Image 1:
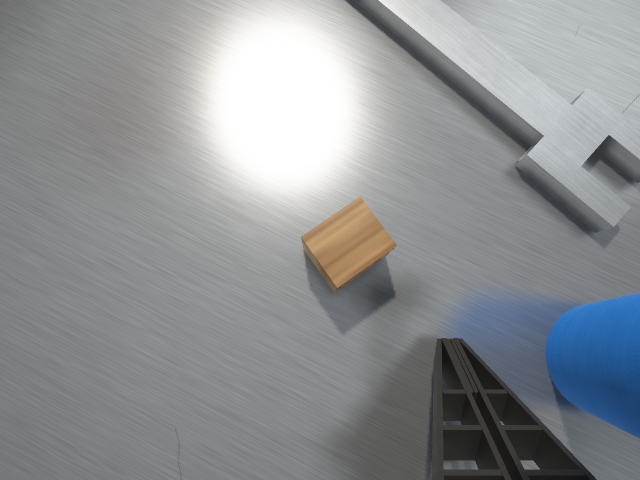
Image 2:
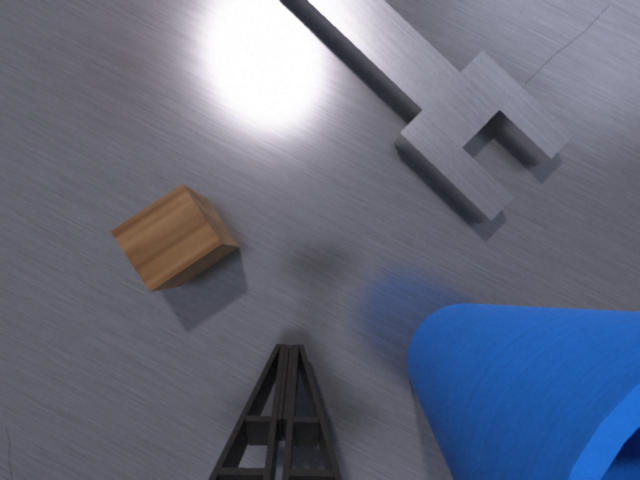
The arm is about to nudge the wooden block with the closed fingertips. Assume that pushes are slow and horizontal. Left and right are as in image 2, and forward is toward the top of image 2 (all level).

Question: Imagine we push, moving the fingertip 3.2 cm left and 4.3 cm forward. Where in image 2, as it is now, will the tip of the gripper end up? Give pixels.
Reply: [207, 239]

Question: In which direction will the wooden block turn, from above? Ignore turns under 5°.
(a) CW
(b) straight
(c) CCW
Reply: c

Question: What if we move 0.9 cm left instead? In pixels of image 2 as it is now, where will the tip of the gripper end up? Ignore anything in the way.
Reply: [266, 355]

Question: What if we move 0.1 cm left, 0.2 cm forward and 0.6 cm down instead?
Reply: [288, 346]
